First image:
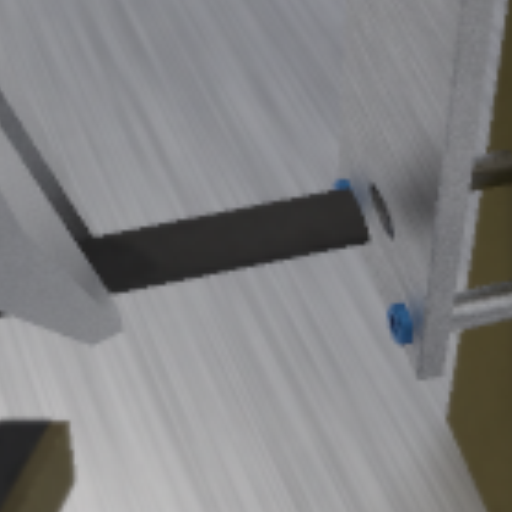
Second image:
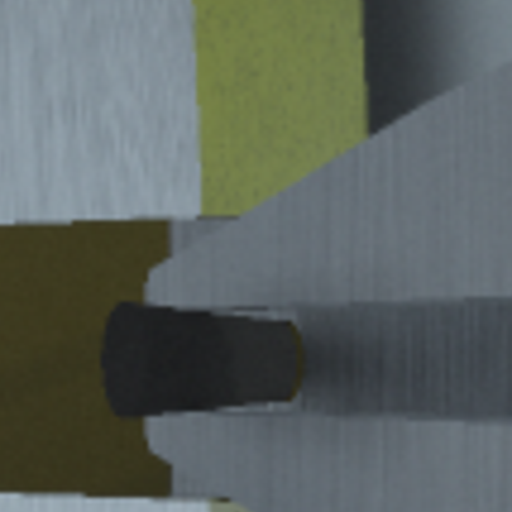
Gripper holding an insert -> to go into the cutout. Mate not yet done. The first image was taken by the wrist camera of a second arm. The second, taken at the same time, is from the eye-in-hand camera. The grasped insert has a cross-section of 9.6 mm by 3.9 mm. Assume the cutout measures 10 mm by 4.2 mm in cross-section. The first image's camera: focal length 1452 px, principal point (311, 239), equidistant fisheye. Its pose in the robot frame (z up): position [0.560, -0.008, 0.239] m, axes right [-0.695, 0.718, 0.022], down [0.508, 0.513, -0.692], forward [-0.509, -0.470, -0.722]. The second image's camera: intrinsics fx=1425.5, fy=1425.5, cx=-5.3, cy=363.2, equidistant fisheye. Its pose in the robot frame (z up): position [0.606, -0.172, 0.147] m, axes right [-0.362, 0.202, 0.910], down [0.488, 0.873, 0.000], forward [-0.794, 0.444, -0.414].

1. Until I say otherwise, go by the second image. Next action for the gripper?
It's lined up and straight, so push it straight in.
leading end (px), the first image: (358, 214)
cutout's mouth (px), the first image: (381, 210)
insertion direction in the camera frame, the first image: [0.96, -0.19, 0.21]
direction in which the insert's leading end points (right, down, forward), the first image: [0.96, -0.19, 0.21]
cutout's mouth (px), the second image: (287, 361)
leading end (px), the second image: (281, 361)
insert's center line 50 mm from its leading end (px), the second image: (149, 360)
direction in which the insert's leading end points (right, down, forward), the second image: [0.42, 0.00, 0.91]
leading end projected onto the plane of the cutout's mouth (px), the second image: (287, 361)
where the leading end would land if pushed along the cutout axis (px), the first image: (381, 210)
